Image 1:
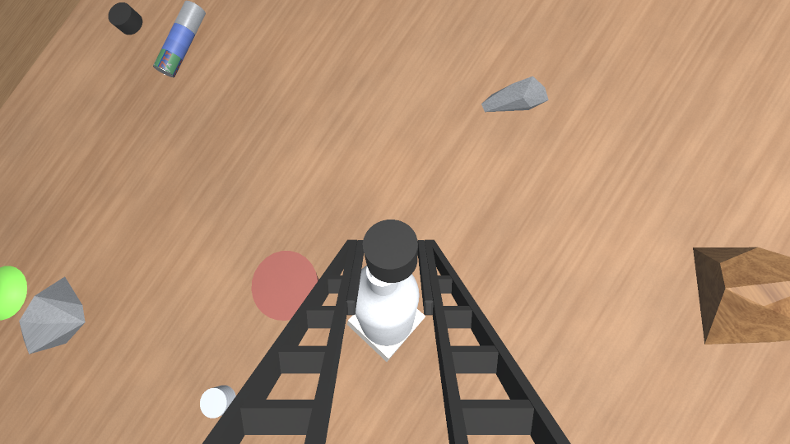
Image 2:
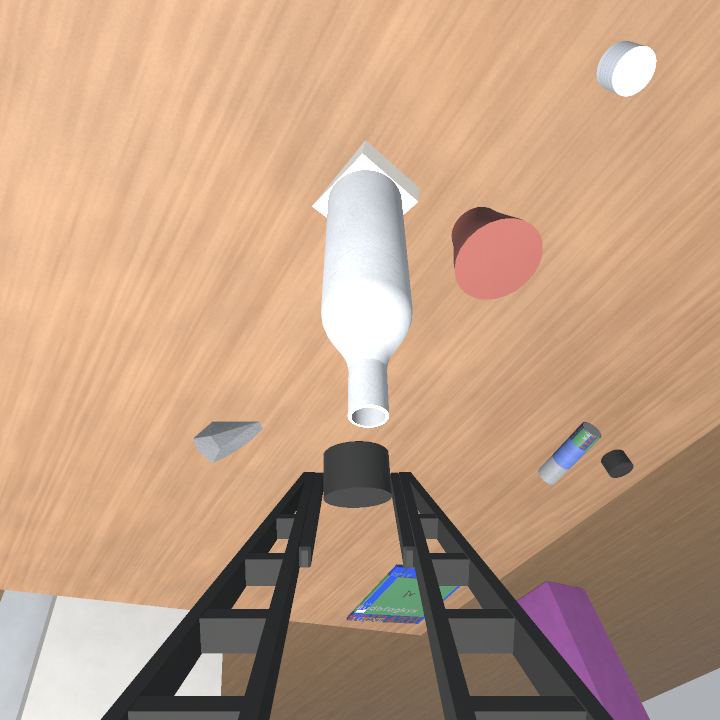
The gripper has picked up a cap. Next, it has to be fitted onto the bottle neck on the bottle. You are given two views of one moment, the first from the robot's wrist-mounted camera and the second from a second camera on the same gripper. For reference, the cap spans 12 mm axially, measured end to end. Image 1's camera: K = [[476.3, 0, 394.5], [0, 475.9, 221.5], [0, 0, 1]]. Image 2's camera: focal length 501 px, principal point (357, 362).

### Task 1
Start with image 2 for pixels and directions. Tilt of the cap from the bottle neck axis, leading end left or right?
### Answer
Left

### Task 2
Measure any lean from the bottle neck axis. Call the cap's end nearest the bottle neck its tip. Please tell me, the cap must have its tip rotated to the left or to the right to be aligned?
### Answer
To the right.

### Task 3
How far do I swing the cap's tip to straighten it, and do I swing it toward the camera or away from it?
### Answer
7.4°, away from the camera

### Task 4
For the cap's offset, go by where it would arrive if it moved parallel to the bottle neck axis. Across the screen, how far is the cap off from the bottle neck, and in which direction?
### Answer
4 mm to the left

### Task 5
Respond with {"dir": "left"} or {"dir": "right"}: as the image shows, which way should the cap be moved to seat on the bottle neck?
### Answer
{"dir": "right"}

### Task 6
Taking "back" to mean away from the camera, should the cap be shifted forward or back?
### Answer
forward
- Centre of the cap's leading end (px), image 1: (391, 259)
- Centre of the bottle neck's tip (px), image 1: (382, 270)
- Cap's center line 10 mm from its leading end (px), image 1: (390, 246)
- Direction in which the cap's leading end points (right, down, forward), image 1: [0.04, 0.47, 0.88]
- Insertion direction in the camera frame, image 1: [0.00, 0.36, 0.93]
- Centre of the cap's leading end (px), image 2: (355, 453)
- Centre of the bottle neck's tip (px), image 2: (368, 417)
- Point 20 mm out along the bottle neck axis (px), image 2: (369, 483)
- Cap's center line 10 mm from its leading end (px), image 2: (357, 490)
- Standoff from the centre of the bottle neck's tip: 11 mm
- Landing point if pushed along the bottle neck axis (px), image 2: (356, 418)
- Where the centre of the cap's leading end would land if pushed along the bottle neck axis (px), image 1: (392, 267)
